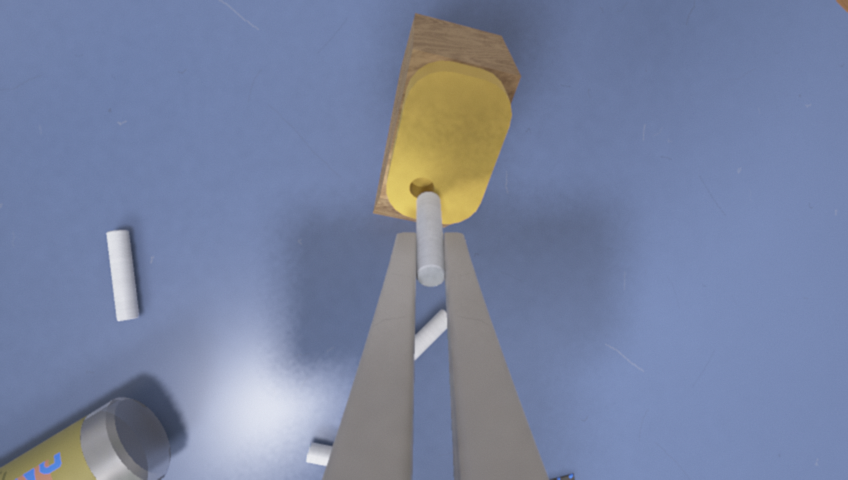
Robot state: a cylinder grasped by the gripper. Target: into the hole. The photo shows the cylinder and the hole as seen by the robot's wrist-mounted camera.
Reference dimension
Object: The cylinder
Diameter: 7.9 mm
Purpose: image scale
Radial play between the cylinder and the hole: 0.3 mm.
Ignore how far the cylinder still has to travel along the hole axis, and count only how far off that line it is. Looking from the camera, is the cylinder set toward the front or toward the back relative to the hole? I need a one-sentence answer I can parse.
It is set toward the back.

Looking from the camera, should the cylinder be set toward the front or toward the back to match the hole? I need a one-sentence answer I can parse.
It should be set toward the front.
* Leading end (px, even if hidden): (428, 201)
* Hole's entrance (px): (421, 188)
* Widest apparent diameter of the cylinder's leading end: 21 px
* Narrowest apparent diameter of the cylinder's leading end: 18 px
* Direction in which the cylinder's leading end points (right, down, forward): [-0.01, -0.60, 0.80]
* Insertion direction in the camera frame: [0.00, -0.61, 0.79]

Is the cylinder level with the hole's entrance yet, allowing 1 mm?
No
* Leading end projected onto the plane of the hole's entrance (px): (428, 191)
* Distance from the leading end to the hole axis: 2.6 mm
